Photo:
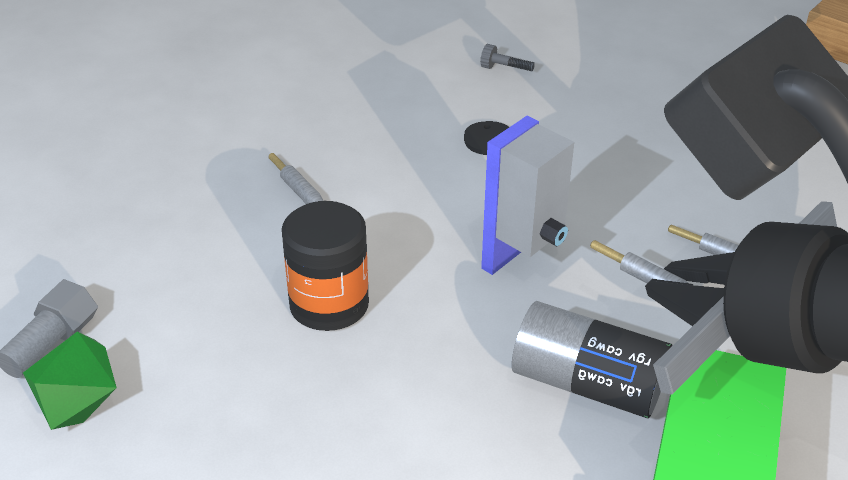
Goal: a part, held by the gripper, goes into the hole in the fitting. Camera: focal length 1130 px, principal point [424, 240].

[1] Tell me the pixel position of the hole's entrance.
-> [561, 236]
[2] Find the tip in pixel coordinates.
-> [592, 243]
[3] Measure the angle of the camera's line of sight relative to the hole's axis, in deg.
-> 66 degrees
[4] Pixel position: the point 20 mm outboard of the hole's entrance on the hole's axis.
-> [597, 255]
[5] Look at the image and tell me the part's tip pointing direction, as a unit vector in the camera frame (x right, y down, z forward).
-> [-0.74, -0.42, 0.52]
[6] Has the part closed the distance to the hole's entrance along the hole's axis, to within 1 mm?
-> No
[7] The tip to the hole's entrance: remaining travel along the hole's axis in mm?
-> 16.7 mm
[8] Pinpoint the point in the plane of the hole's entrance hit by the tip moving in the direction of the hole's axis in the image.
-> [562, 227]
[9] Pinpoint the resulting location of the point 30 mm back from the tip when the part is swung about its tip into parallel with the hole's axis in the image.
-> [648, 274]
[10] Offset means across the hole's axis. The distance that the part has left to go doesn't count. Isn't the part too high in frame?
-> Yes
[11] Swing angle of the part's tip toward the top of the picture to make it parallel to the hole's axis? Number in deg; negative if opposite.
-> 1
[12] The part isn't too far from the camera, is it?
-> No, it isn't.
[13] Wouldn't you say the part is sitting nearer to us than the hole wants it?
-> Yes
